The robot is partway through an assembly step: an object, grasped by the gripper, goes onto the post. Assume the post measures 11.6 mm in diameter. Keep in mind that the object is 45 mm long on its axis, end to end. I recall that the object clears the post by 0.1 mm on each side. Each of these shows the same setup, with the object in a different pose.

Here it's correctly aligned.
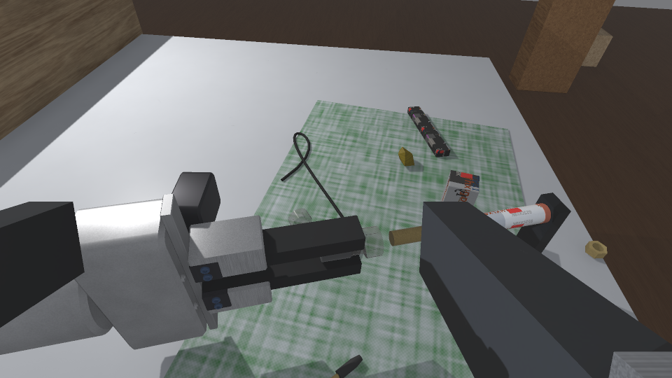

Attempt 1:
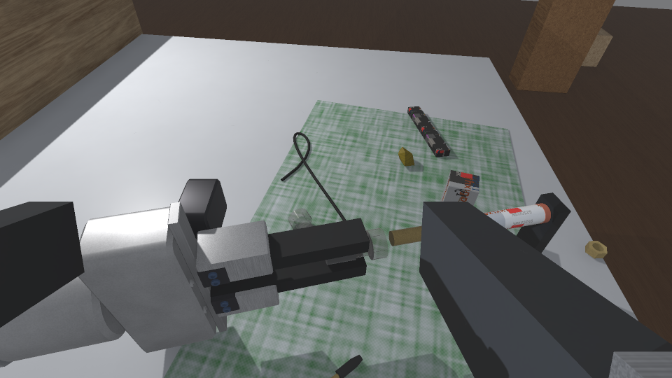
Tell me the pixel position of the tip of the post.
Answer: (391, 238)
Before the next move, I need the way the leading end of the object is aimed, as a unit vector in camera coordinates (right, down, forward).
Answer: [0.97, -0.15, 0.17]

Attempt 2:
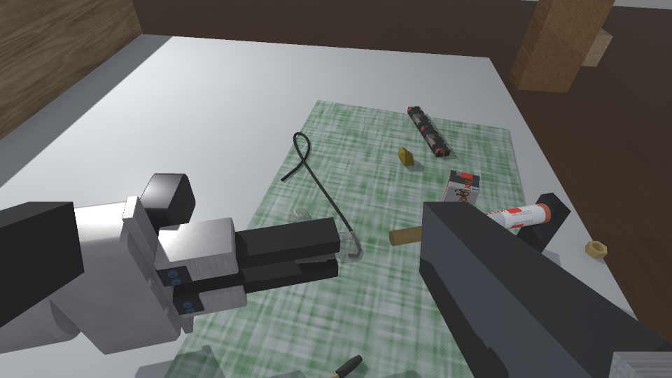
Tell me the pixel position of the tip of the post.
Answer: (391, 238)
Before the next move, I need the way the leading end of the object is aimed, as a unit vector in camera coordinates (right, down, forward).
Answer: [0.96, -0.03, 0.28]

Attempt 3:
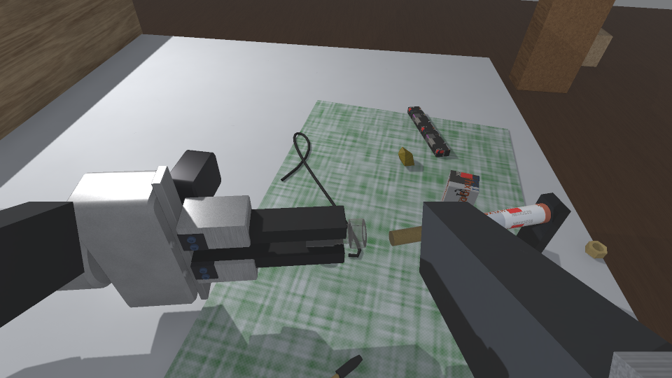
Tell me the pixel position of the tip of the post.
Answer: (391, 238)
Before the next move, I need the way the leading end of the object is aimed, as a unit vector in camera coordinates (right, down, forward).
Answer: [1.00, -0.04, 0.08]

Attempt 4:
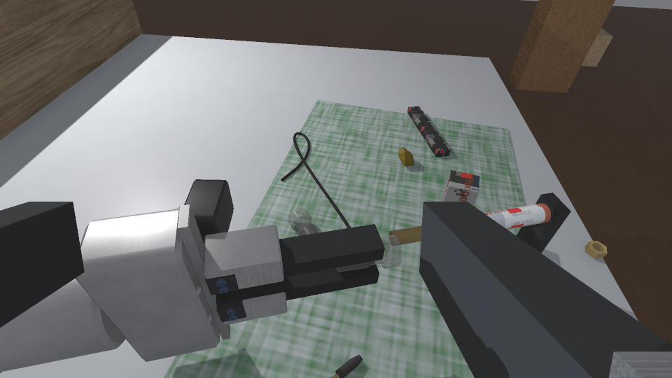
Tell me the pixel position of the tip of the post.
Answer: (391, 238)
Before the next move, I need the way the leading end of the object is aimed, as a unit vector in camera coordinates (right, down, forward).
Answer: [0.97, -0.11, 0.21]

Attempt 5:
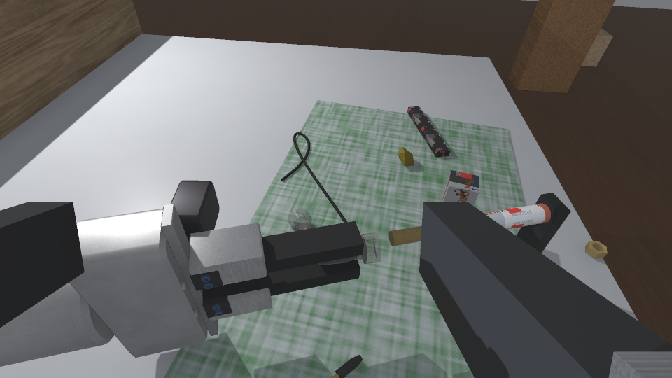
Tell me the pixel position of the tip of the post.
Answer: (391, 238)
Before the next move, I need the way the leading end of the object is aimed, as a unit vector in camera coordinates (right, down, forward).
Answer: [0.98, -0.09, 0.15]

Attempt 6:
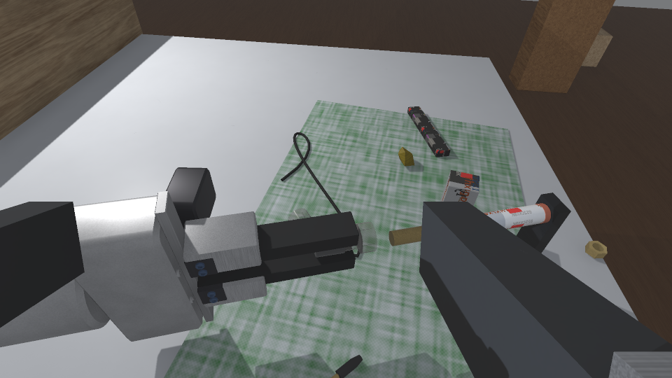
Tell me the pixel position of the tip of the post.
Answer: (391, 238)
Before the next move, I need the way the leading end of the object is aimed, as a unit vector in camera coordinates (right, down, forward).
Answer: [0.97, -0.13, 0.19]

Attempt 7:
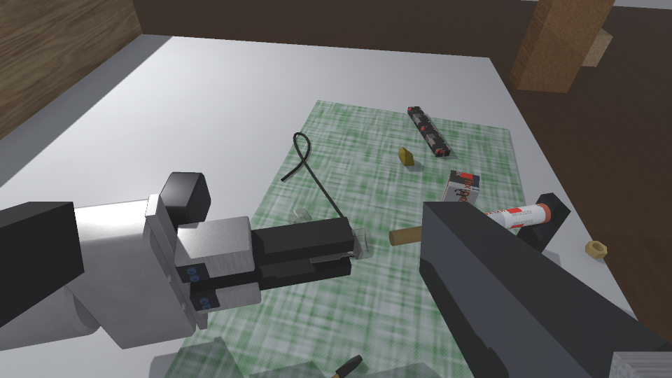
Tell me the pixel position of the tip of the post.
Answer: (391, 238)
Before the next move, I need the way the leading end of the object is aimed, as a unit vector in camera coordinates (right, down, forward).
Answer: [0.98, -0.12, 0.18]
